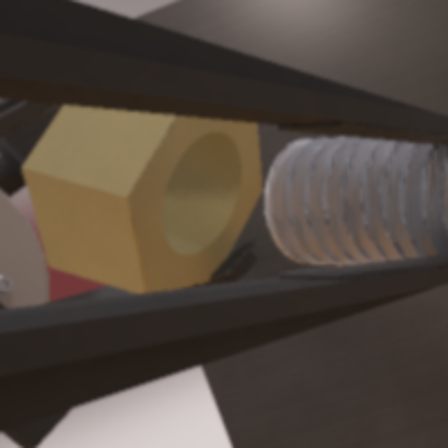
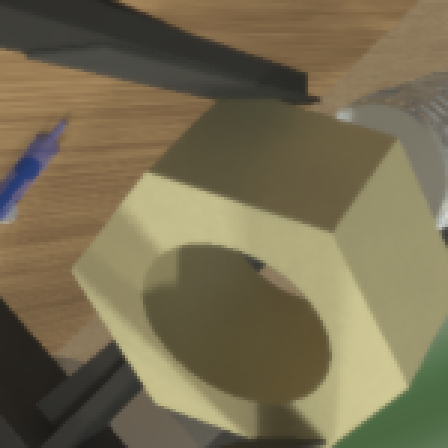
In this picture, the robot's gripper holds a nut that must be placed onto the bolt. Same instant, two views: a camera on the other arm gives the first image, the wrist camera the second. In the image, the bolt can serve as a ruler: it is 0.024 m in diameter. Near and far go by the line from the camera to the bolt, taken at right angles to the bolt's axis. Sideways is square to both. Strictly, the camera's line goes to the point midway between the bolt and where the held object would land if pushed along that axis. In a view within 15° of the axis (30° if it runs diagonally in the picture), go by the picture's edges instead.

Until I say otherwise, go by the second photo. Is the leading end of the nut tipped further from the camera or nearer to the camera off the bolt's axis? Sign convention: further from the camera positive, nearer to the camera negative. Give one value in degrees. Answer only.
-8
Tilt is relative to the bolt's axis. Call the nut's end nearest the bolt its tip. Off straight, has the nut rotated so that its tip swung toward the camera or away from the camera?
Toward the camera
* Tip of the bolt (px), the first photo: [305, 201]
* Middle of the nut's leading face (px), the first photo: [204, 193]
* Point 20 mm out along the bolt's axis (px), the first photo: [221, 202]
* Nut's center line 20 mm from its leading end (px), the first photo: [112, 167]
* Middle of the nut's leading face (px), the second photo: [306, 229]
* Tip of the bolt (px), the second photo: [378, 175]
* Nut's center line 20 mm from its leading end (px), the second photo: [236, 325]
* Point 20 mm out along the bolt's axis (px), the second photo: [314, 207]
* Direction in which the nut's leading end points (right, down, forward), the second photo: [0.31, -0.58, 0.75]
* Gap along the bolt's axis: 23 mm
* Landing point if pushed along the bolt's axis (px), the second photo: [380, 191]
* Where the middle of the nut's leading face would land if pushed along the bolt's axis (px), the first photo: [300, 191]
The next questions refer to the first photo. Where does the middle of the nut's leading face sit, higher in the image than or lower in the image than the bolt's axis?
Higher
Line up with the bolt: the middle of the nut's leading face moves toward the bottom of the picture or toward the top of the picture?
Down
